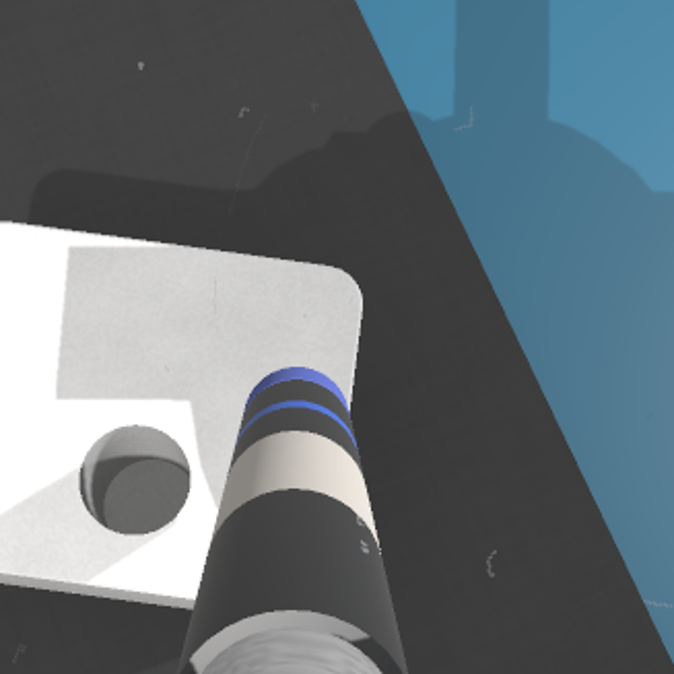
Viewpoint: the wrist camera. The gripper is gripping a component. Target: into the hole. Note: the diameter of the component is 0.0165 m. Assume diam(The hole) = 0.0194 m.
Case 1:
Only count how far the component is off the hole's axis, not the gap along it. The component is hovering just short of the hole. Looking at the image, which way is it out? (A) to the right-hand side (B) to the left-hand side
A
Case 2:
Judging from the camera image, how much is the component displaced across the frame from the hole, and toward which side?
27.1 mm toward the right
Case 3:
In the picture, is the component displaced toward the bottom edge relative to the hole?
No
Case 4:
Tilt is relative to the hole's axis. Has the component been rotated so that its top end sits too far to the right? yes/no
no
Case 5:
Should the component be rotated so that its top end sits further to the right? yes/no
yes
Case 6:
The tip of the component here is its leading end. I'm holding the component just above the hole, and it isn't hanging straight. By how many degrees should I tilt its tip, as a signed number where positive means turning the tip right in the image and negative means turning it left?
-2°
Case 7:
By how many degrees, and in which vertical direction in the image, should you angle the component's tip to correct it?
22° down
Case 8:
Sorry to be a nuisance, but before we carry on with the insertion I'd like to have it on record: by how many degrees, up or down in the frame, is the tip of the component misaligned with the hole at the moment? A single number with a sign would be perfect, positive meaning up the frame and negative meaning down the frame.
+22°
